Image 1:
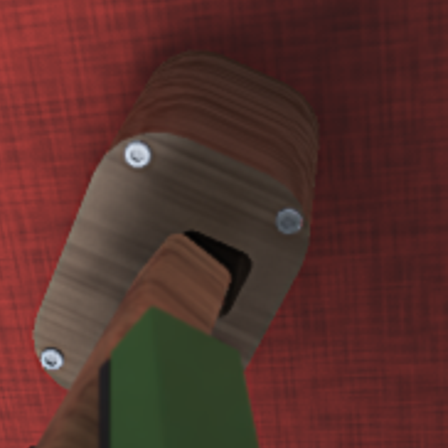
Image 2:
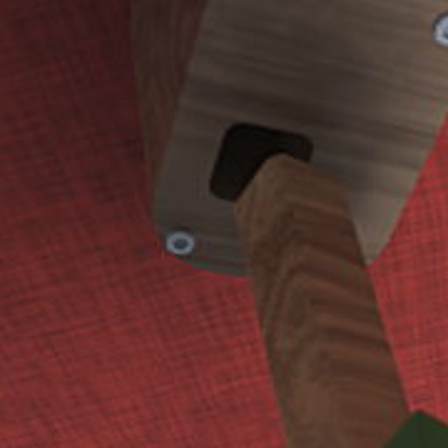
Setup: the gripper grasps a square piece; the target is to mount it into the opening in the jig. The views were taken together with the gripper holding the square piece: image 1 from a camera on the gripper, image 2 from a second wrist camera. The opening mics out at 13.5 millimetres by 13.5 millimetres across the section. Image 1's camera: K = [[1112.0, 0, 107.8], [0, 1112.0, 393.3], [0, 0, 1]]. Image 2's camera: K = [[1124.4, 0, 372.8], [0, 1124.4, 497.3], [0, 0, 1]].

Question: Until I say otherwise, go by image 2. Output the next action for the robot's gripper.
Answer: Swing the square piece's back end 5° toward the viewer, pivoting on its leading end. Turn it 14° anticlockwise, as seen from its back end. Move the square piece 2.9 mm to the left and 1.7 mm toward the viewer. Then slide it straight in.
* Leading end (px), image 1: [182, 280]
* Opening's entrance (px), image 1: [204, 274]
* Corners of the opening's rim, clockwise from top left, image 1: [183, 225], [257, 258], [224, 322], [153, 290]
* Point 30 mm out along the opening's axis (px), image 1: [180, 359]
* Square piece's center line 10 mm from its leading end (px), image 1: [172, 301]
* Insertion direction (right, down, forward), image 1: [0.19, -0.51, 0.84]
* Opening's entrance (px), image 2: [260, 167]
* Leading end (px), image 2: [288, 197]
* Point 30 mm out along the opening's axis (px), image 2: [291, 308]
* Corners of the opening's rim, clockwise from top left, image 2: [228, 118], [318, 138], [290, 212], [204, 196]
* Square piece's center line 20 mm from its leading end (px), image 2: [314, 300]
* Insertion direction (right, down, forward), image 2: [-0.19, -0.78, 0.59]
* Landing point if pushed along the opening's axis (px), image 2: [282, 172]
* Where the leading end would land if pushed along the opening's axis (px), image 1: [187, 266]
